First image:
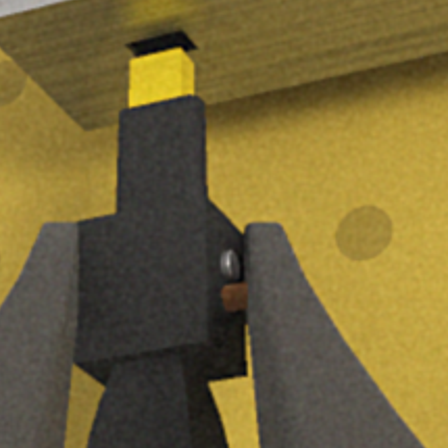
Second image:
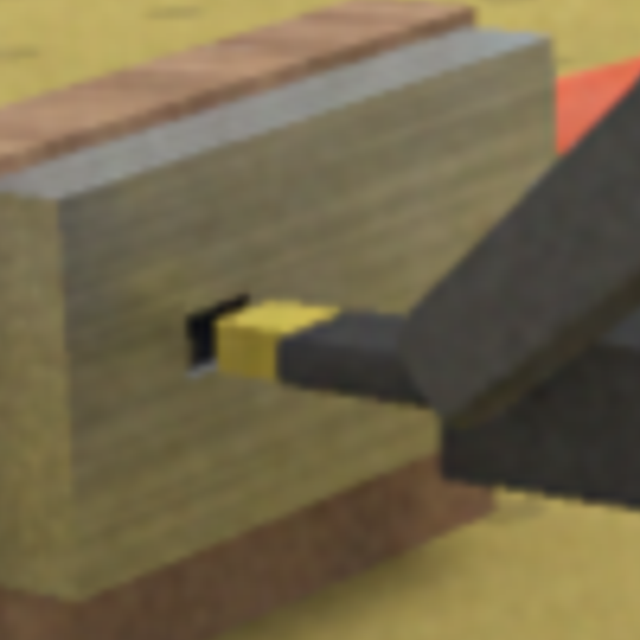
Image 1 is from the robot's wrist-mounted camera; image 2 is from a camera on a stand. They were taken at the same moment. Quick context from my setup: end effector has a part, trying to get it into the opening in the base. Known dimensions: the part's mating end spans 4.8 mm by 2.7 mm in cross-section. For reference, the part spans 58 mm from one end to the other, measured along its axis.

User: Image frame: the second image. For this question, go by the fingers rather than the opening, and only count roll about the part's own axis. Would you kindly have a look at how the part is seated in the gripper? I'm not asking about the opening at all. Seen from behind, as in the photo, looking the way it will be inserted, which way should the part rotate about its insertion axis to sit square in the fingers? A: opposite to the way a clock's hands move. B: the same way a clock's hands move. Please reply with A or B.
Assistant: B
